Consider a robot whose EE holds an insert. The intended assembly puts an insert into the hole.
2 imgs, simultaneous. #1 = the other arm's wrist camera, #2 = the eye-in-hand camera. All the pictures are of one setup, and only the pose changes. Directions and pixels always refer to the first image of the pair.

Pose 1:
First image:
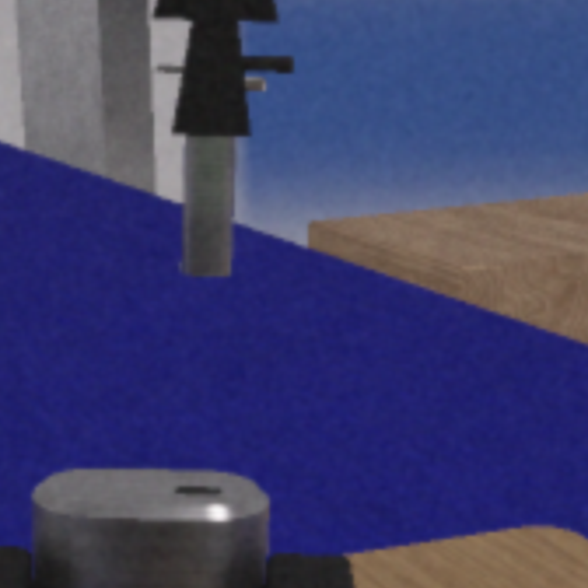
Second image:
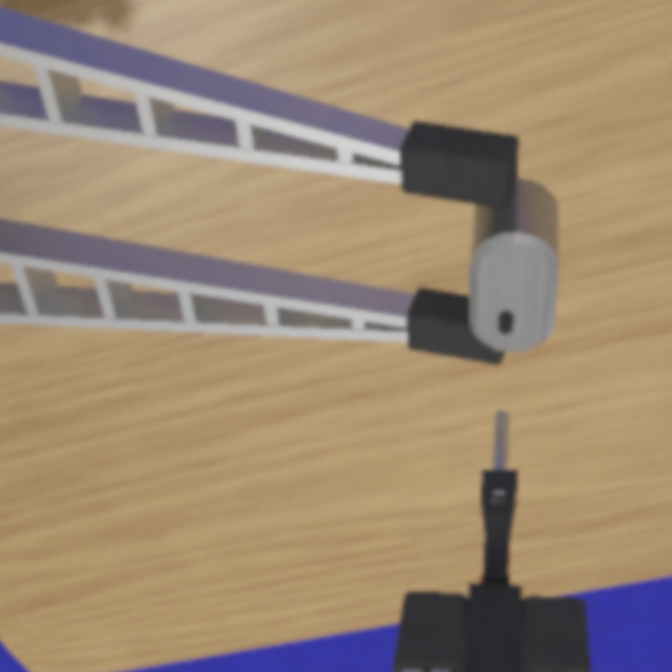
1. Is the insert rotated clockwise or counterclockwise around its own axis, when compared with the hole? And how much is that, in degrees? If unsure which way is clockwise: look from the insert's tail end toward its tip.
0°
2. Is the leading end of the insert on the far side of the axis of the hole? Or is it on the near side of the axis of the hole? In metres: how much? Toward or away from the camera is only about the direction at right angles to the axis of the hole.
0.0000 m
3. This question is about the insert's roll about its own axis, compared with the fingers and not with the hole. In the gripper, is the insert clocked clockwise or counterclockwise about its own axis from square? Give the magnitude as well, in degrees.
0°

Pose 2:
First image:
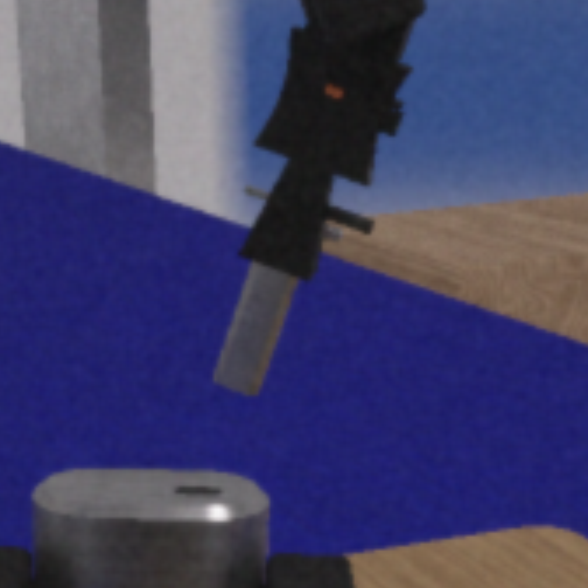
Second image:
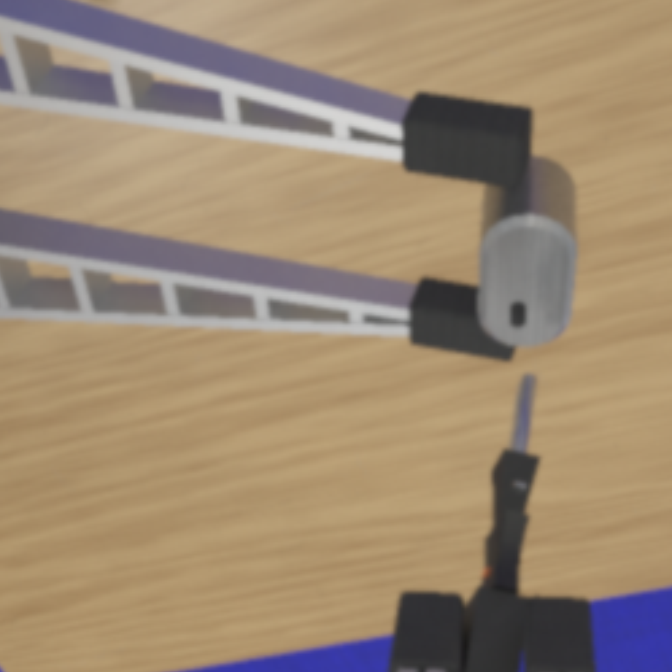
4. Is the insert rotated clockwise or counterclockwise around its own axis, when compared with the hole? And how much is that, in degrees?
clockwise, 14°
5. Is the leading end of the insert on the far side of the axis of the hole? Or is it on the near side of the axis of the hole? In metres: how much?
far side, 0.0021 m
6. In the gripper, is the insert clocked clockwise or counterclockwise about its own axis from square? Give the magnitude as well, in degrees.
clockwise, 13°

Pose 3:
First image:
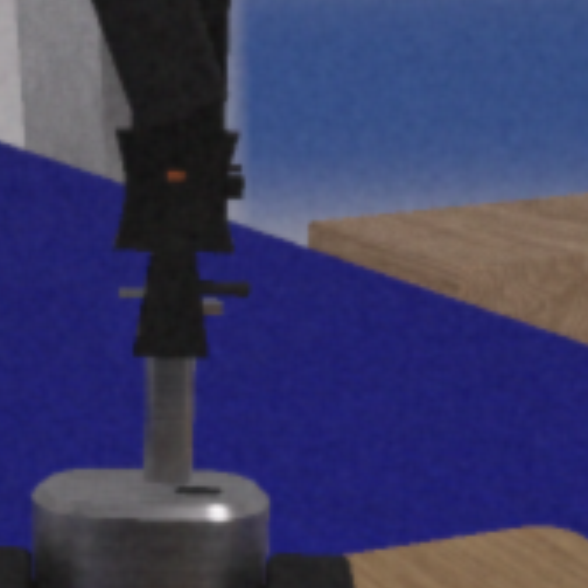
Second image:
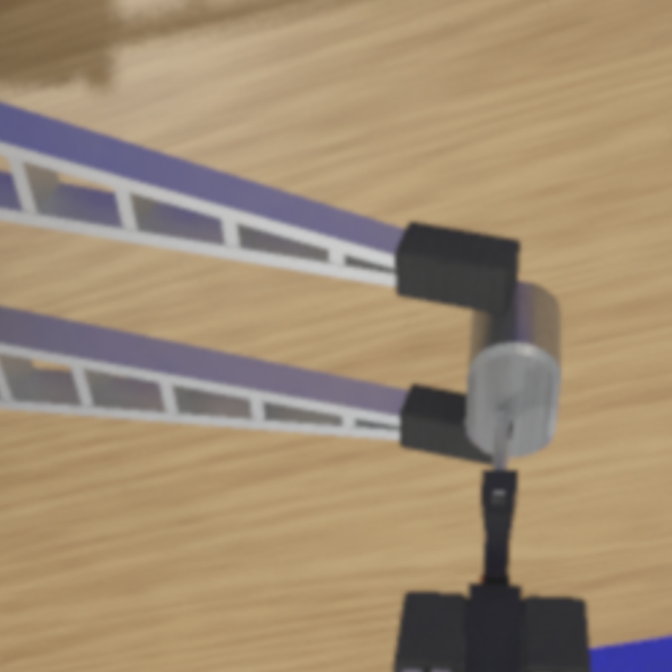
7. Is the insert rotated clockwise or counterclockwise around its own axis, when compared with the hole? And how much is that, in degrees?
counterclockwise, 1°
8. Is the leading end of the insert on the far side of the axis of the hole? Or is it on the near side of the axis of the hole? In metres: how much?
near side, 0.0006 m
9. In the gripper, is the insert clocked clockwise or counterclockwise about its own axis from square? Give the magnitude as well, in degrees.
0°

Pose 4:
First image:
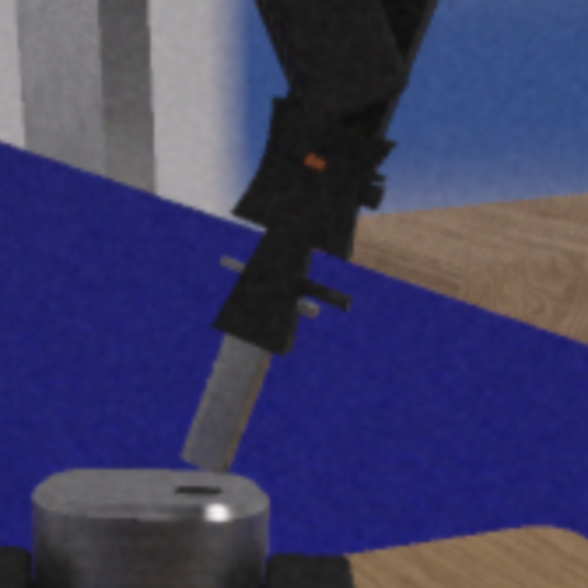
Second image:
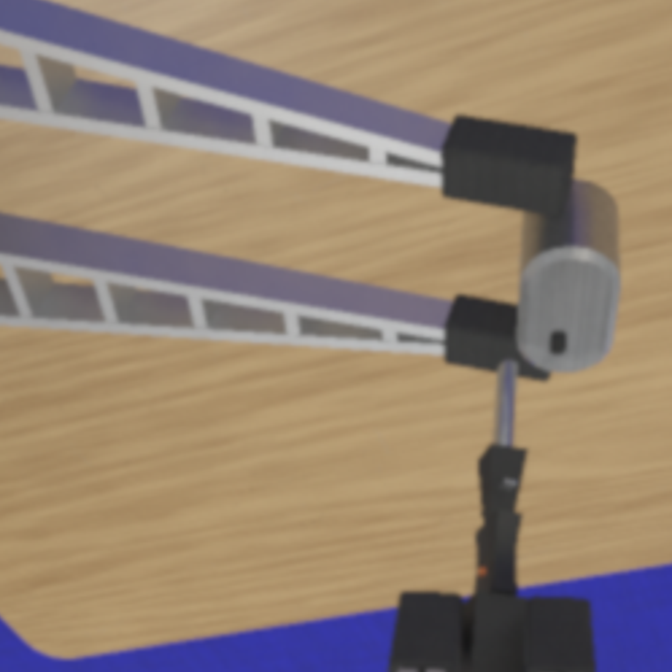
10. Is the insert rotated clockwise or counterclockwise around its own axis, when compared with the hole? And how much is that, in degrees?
clockwise, 15°
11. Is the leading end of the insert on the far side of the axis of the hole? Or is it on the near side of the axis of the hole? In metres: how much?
near side, 0.0081 m
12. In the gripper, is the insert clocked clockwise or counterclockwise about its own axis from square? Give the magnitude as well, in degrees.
clockwise, 15°

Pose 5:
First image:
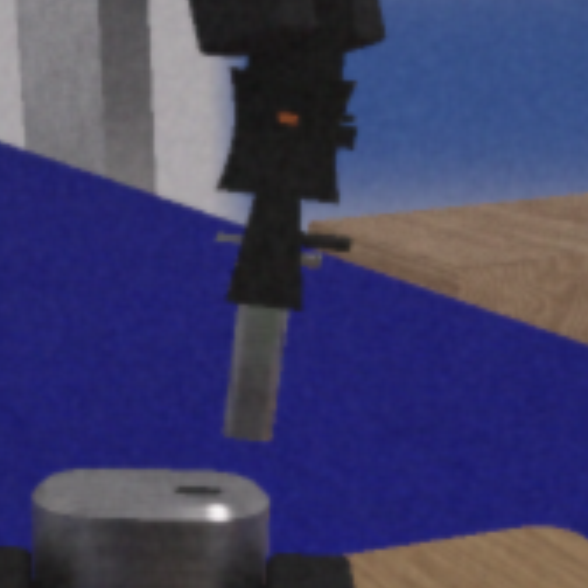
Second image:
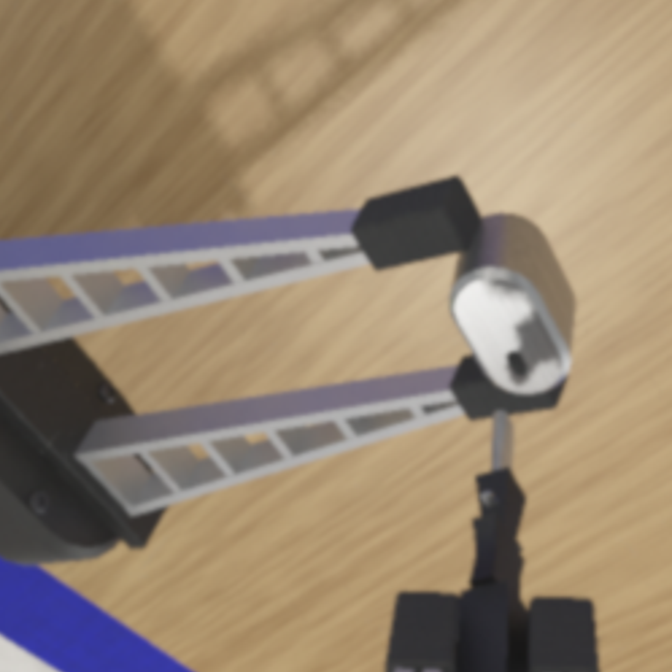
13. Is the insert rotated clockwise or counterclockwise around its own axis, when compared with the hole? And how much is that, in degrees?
clockwise, 4°
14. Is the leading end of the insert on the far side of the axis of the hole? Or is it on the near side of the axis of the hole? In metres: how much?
near side, 0.0039 m
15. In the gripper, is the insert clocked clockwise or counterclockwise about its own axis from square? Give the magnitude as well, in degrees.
counterclockwise, 23°

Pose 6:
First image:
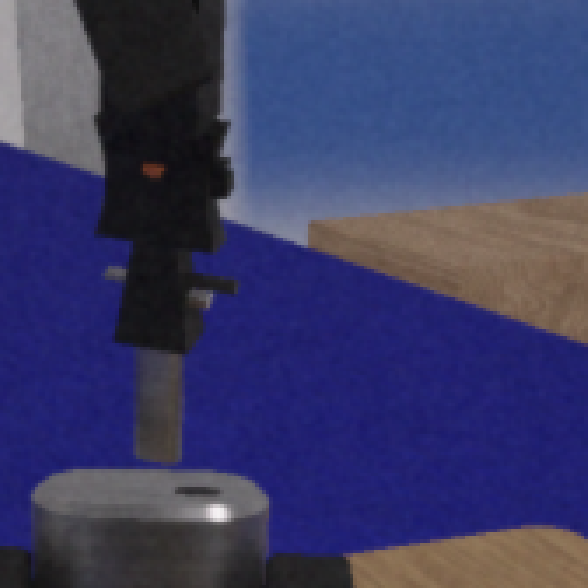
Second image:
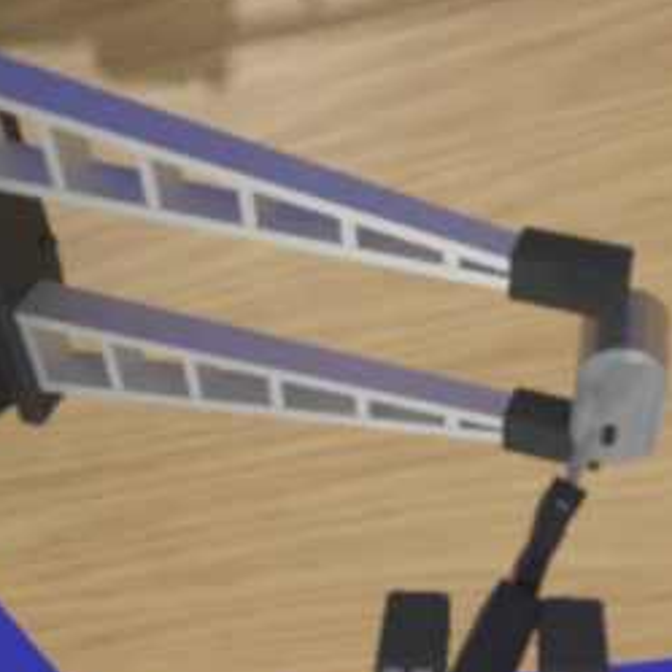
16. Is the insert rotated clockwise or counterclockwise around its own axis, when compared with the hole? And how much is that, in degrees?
clockwise, 19°
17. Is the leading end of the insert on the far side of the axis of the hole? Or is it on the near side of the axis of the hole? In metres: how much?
near side, 0.0033 m
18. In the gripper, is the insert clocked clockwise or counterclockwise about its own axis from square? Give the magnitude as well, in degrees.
clockwise, 19°
